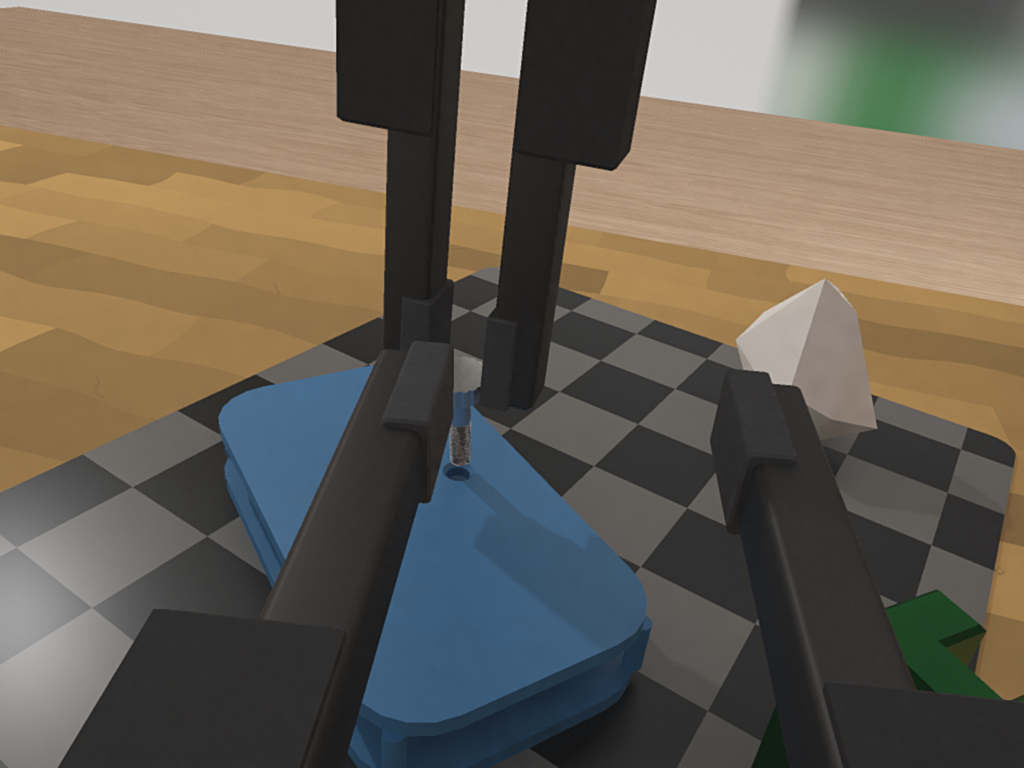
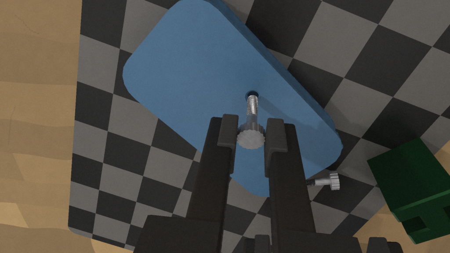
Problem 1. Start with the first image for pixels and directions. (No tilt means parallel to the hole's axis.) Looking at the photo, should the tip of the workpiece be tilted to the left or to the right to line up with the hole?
To the left.
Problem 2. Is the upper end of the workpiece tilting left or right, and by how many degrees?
Left, 2.7 degrees
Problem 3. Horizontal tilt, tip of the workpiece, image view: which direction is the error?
Right
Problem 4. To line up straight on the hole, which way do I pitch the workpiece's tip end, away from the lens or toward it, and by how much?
Toward the lens, 11.2°
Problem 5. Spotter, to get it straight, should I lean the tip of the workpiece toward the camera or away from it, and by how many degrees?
Toward the camera, 11.2°
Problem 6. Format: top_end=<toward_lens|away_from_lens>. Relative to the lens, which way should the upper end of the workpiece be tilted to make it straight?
top_end=away_from_lens
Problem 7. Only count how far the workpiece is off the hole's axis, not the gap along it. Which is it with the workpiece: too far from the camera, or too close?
Too far from the camera, 1 mm.
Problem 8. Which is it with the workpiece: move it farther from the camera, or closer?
Move it closer to the camera, 1 mm.
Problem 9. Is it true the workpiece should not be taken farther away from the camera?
Yes
